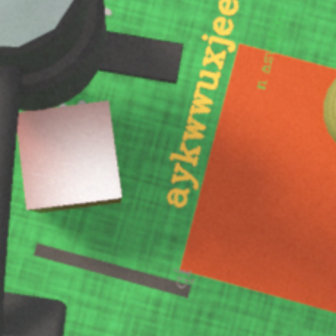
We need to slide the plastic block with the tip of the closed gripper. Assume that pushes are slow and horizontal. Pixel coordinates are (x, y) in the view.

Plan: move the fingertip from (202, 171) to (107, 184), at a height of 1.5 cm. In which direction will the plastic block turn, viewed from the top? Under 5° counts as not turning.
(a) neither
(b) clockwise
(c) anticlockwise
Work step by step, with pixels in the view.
In the view, it goes mostly left.
The center of mass is at (71, 160).
The push's line passes below the center of mass.
Pushing left, below the center of mass, turns it clockwise.
Answer: b
